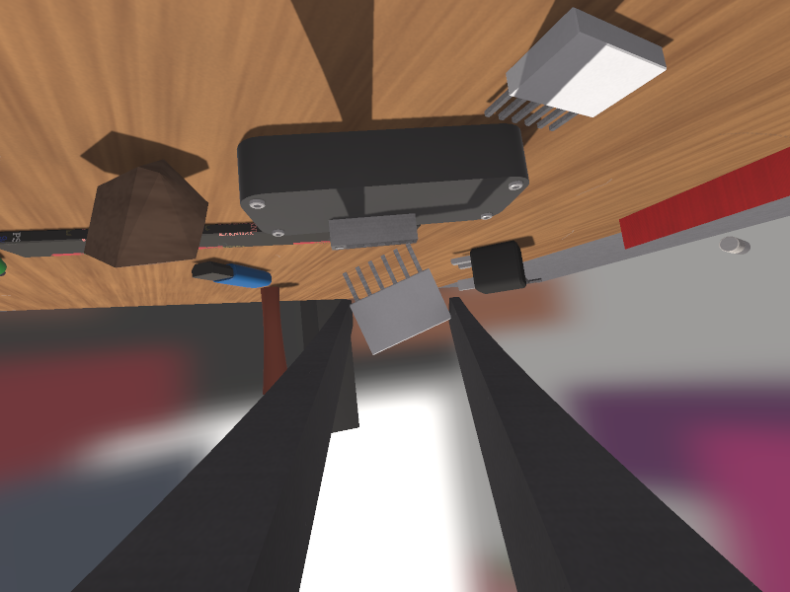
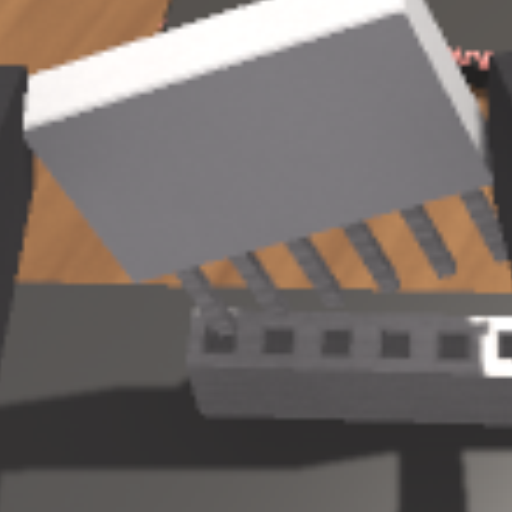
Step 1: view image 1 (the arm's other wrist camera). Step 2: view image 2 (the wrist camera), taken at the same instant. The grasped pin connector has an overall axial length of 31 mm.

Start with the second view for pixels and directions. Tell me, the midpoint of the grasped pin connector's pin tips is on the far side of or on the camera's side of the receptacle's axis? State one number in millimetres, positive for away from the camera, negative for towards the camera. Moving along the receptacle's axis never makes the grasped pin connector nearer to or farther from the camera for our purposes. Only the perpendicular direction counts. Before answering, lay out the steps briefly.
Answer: The second view: leading end at (363, 292), receptacle at (365, 341)
The first view: leading end at (376, 258), receptacle at (374, 244)
Let g be the gap along the axis, d the offset away from the second view's camera, and s the offset to the right in the second view
s ≈ 0.3 mm
In the second view it looks 4.2 mm out along the axis: 0.48 g + 0.88 d = 4.2
In the first view it looks 5.0 mm out along the axis: 0.96 g + 0.27 d + 0.02 s = 5.0
Solving: g = 4.6 mm, d = 2.3 mm
Answer: 2.3
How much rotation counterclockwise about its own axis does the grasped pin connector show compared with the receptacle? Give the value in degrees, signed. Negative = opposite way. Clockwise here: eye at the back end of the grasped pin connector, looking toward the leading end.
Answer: 6
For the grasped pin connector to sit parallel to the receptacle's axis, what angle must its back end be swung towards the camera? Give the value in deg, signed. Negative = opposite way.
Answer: 11
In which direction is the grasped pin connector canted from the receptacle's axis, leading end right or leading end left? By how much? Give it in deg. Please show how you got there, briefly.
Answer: Leading end at (363, 292)
30 mm back along its center line: (212, 55)
If it were straight, that would be at (338, 83)
The difference has a component of 124.2 px left
At about 13.55 px/mm, that's 124.2 / 13.55 = 9.2 mm
Its back end leans asin(9.2 / 30) = 18° that way, so its leading end points right
Answer: Right, 18°
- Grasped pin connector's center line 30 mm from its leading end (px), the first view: (410, 332)
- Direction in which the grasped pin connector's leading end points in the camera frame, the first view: [-0.42, -0.91, -0.04]
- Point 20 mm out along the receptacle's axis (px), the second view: (350, 218)
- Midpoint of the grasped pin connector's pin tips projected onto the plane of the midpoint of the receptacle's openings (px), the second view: (366, 318)
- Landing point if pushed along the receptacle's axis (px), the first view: (374, 246)
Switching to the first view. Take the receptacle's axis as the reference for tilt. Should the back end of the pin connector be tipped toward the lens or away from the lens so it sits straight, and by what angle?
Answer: Toward the lens, 9°
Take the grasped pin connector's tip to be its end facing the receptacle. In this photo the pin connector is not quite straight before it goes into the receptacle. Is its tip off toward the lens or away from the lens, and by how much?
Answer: Toward the lens, 9°
